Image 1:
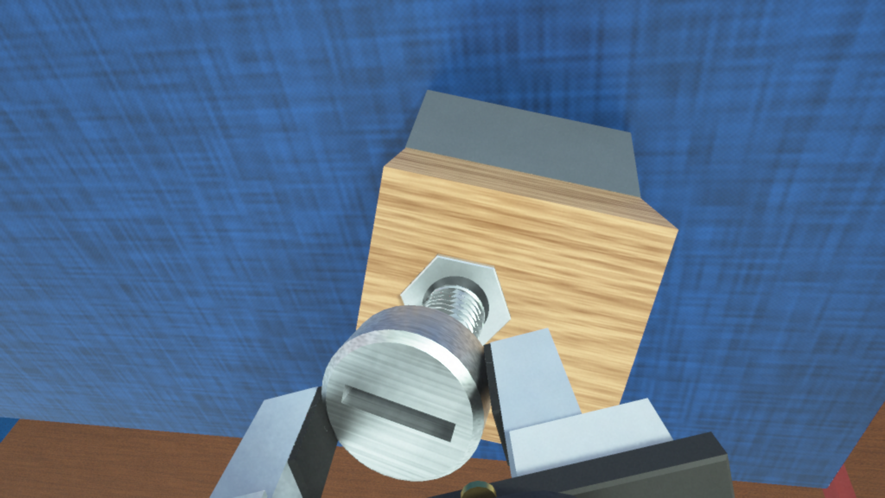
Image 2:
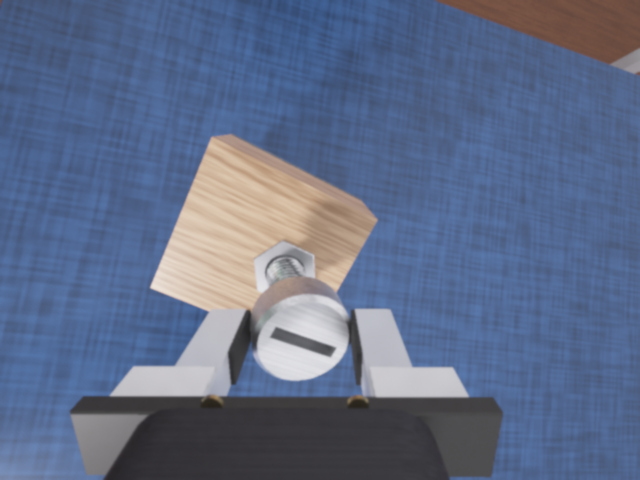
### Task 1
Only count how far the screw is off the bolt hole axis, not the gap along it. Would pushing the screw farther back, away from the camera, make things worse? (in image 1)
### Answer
Yes
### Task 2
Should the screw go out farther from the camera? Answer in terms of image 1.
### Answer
No
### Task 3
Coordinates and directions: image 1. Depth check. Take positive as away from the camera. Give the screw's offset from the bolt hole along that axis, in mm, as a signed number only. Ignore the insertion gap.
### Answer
+0.8
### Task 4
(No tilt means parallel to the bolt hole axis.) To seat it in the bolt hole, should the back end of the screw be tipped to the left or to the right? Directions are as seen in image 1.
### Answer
right
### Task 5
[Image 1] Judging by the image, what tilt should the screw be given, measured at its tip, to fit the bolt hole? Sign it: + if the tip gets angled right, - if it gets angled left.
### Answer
-9°
